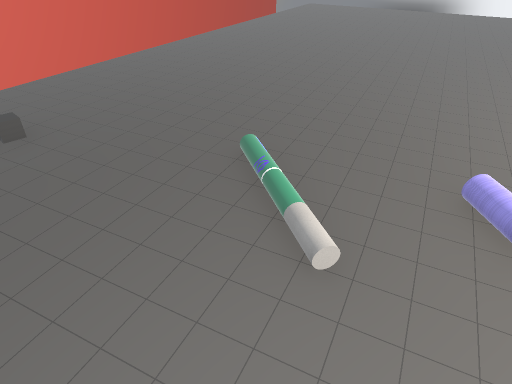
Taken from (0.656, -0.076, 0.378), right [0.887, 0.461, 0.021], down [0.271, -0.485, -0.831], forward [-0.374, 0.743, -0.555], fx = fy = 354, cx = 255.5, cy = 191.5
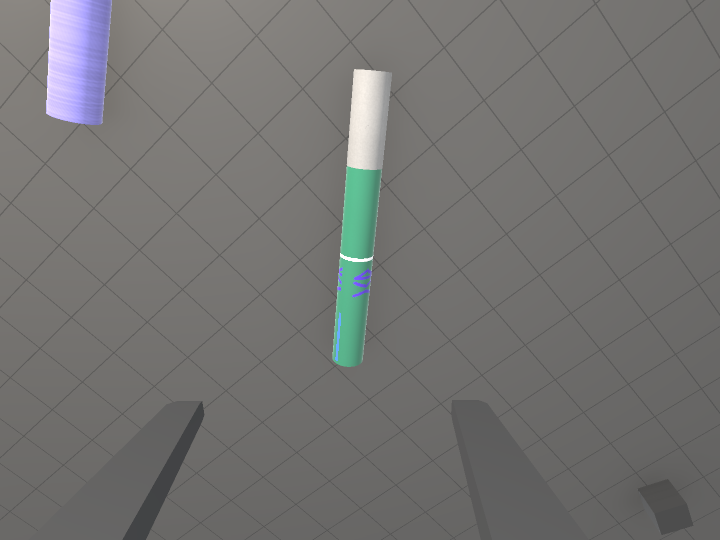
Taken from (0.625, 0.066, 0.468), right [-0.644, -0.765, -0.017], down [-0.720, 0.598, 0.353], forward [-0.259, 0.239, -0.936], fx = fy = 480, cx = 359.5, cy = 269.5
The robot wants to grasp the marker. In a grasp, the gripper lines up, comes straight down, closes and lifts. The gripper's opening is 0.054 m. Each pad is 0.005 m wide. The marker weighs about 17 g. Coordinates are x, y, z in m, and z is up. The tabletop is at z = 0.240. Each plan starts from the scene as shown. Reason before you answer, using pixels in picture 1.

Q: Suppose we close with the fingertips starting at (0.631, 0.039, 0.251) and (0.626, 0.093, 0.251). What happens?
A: Open fingertips: (315, 282) and (338, 217)
Their height above the table: 0.011 m
Way in: clear.
The fingers overlap it by 0.005 m from their tips.
They only catch its edge, so the first finger pushes it aside.
Answer: A finger catches its edge, and pushes it aside.

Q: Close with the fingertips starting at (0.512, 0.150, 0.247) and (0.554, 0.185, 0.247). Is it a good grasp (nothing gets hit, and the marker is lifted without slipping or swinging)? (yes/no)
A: Open fingertips: (224, 143) and (286, 138)
Their height above the table: 0.007 m
Way in: clear.
Between the pads: nothing. They close 0.002 m to the side of it.
Answer: no

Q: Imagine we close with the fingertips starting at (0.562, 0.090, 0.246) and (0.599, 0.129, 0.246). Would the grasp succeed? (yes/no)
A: Open fingertips: (240, 196) and (314, 183)
Their height above the table: 0.006 m
Way in: clear.
The fingers overlap it by 0.010 m from their tips.
Width at the pads: 0.015 m
Once gripped, the pads press on it head-on.
Weight: about 17 g
Center of mass: (278, 187), 0.000 m horizontally from the middle of where it's gripped
The pads can hold that.
Answer: yes

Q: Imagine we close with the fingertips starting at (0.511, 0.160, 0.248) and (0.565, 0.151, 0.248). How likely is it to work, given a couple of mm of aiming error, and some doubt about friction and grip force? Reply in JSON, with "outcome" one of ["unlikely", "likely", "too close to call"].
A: Open fingertips: (229, 138) and (283, 156)
Their height above the table: 0.008 m
Way in: clear.
The fingers overlap it by 0.008 m from their tips.
They meet a corner or a slope.
That's too steep for friction to hold.
Answer: {"outcome": "unlikely"}

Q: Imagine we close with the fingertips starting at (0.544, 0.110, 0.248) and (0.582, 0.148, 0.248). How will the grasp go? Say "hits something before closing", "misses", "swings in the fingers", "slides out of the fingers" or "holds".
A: Open fingertips: (232, 173) and (301, 163)
Their height above the table: 0.008 m
Way in: clear.
The fingers overlap it by 0.008 m from their tips.
Width at the pads: 0.015 m
Once gripped, the pads press on it head-on.
Weight: about 17 g
Center of mass: (278, 187), 0.026 m horizontally from the middle of where it's gripped
The pads can hold that.
Answer: holds

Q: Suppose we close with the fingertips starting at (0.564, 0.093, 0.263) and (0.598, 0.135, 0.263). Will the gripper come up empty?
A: Open fingertips: (246, 173) and (319, 158)
Their height above the table: 0.023 m
Way in: clear.
Between the pads: nothing. They close 0.006 m short of it.
Answer: Yes
